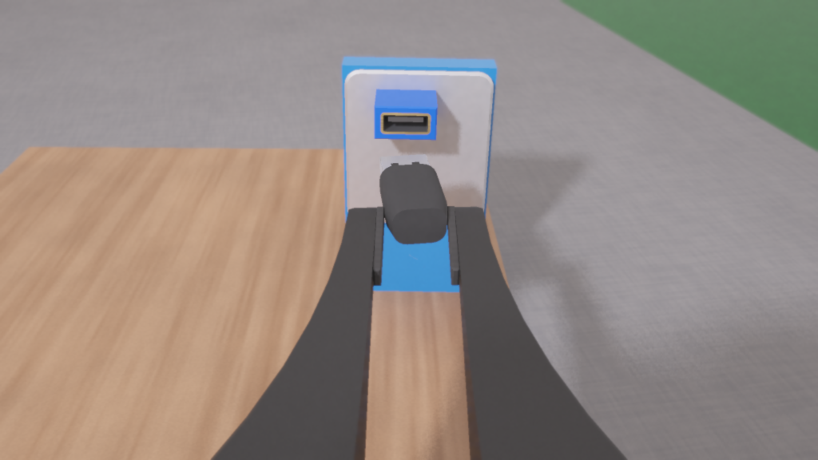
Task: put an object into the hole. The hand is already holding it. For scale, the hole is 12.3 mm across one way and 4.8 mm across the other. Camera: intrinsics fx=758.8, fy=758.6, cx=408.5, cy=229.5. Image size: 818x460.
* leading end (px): x=403, y=163
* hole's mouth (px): x=405, y=123
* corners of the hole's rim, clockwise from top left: x=383, y=114, x=428, y=115, x=427, y=132, x=383, y=131
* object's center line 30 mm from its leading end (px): x=417, y=216
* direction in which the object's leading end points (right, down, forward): [-0.11, -0.48, 0.87]
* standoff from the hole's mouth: 0.0154 m
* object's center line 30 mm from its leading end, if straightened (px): x=401, y=217
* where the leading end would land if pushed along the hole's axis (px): x=403, y=140

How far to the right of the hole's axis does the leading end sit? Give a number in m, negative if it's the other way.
-0.0005

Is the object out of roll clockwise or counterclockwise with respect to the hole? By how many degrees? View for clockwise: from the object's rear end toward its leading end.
counterclockwise, 2 degrees

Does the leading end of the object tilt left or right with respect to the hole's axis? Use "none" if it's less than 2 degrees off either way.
left

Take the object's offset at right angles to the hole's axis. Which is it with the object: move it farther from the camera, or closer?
Move it closer to the camera, 5.0 mm.

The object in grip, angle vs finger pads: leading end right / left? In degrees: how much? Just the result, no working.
left, 7 degrees

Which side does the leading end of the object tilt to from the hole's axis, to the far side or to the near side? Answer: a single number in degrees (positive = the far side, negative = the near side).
0
